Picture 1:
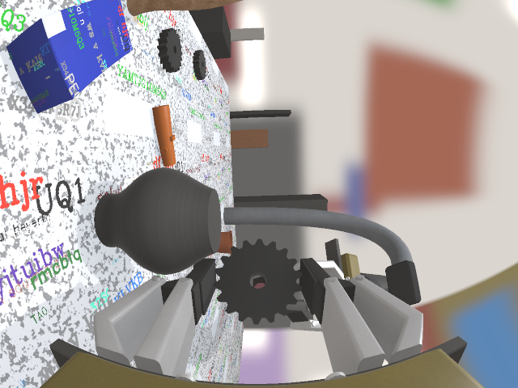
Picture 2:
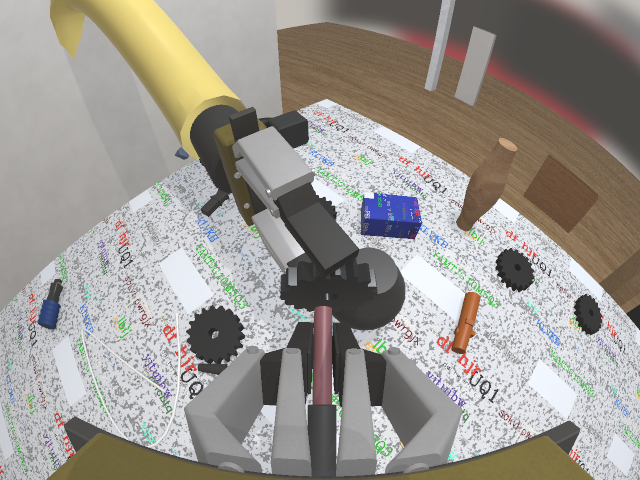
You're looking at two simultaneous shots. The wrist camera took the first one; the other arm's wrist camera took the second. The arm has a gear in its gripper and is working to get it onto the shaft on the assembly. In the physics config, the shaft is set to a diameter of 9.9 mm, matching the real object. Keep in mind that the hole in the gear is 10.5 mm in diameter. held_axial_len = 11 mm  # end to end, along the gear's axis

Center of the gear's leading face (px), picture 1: (257, 282)
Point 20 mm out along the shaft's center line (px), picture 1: (261, 284)
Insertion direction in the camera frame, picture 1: [-0.01, 0.55, 0.83]
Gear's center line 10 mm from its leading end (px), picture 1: (257, 280)
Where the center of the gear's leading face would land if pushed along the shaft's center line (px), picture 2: (329, 310)
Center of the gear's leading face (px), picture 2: (329, 296)
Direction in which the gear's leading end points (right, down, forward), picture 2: [0.04, 0.83, -0.55]
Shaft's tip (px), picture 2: (323, 309)
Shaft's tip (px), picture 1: (260, 289)
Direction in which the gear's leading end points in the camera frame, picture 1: [-0.01, 0.51, 0.86]
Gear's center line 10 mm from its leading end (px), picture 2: (328, 281)
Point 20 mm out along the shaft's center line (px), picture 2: (323, 277)

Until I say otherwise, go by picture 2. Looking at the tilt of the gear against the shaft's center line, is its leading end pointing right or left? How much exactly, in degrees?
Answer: 3° right

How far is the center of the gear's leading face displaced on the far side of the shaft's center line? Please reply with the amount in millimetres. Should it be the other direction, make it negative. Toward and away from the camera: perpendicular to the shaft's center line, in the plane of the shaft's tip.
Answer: 2.2

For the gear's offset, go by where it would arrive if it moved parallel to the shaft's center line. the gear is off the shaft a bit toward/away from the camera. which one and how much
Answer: away, 2.2 mm
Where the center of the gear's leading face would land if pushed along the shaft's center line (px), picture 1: (257, 284)

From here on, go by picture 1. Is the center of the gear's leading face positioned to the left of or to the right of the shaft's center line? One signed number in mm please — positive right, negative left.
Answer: -2.2

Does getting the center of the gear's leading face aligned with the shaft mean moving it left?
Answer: No
